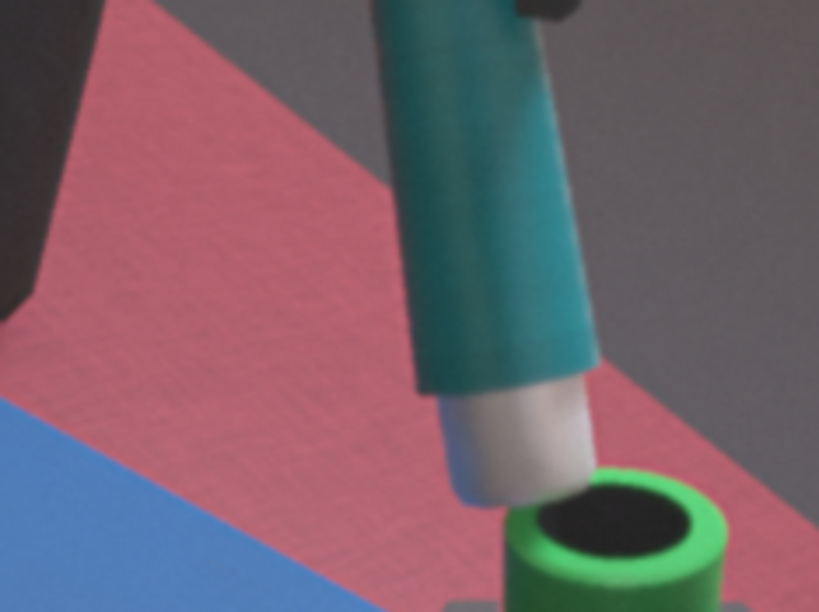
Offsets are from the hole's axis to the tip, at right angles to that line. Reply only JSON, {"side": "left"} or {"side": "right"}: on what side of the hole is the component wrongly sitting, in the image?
{"side": "left"}
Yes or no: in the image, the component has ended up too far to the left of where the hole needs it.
Yes
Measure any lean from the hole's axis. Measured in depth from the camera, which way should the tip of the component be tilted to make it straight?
Away from the camera
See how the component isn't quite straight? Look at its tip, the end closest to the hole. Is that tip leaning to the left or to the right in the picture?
Right
